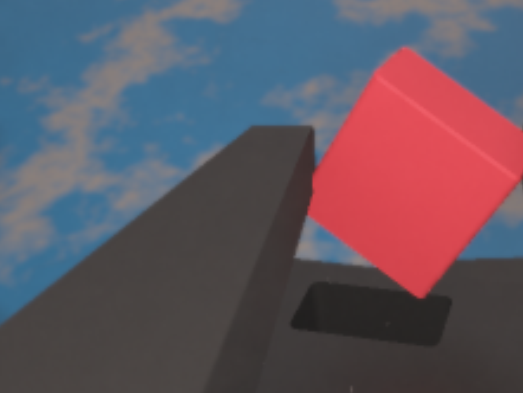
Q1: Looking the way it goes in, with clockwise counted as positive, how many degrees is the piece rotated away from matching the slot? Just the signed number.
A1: +8
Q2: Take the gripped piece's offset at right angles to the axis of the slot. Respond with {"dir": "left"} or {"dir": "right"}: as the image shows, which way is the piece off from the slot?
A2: {"dir": "right"}
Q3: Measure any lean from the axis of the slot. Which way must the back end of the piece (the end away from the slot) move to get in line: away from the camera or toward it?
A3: Away from the camera
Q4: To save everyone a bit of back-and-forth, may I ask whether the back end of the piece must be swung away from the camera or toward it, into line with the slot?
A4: Away
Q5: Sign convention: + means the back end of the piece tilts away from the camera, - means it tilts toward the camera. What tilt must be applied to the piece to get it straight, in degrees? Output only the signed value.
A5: +15
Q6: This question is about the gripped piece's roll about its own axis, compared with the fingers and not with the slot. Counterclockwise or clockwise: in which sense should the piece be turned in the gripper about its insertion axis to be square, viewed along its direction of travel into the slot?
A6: Counterclockwise
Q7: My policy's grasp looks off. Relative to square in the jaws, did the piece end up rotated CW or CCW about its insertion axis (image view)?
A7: CW
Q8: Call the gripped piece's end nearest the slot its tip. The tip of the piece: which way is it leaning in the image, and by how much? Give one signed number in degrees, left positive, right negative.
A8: 29°
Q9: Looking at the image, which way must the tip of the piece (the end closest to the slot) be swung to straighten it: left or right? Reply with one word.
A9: right
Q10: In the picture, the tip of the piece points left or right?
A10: left
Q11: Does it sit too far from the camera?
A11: No.
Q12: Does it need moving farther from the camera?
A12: Yes.
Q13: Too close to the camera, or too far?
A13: Too close.
